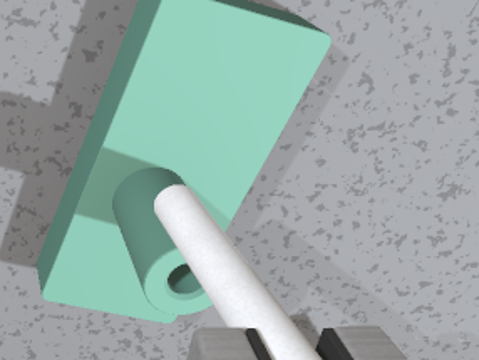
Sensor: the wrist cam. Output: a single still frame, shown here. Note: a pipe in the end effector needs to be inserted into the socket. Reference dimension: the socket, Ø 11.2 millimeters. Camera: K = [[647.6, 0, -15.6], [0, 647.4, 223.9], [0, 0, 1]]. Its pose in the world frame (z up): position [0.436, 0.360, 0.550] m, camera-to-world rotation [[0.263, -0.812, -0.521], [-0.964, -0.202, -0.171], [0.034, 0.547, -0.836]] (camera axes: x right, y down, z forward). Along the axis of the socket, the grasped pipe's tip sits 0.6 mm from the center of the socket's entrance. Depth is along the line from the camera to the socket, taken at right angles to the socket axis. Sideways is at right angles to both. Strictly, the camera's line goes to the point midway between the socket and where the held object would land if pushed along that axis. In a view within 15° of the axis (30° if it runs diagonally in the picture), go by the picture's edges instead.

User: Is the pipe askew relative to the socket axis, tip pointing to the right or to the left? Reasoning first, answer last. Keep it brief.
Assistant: Tip at (174, 203)
50 mm back along its center line: (265, 332)
If it were straight, that would be at (245, 335)
The difference has a component of 19.2 px to the right
At about 5.35 px/mm, that's 19.2 / 5.35 = 3.6 mm
Its tail end leans asin(3.6 / 50) = 4° that way, so its tip points to the left
So: left
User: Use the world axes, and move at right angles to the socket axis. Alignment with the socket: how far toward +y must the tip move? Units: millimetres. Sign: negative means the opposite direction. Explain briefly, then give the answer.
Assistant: Move to the right ≈ -5.9 mm, along [0.71, -0.70, 0.00]
Move away from the viewer ≈ 27.3 mm, along [-0.70, -0.71, 0.00]
y: -5.9 × -0.7 + 27.3 × -0.71 = -15.3 mm
So: -15.3
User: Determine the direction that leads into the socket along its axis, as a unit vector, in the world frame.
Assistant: [0.00, 0.00, -1.00]
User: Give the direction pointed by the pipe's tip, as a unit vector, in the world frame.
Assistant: [-0.03, 0.07, -1.00]
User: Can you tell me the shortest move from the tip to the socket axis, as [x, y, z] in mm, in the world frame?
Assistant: [-23.4, -15.2, 0.0]
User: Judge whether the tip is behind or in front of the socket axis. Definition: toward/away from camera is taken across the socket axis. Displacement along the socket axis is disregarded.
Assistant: in front
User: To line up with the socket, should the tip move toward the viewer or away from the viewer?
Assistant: away
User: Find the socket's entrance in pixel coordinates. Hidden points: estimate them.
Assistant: (188, 281)
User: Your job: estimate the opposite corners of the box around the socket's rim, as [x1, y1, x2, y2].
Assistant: [168, 265, 208, 296]
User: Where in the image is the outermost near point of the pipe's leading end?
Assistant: (166, 187)
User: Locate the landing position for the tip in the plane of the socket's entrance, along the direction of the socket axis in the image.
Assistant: (173, 201)
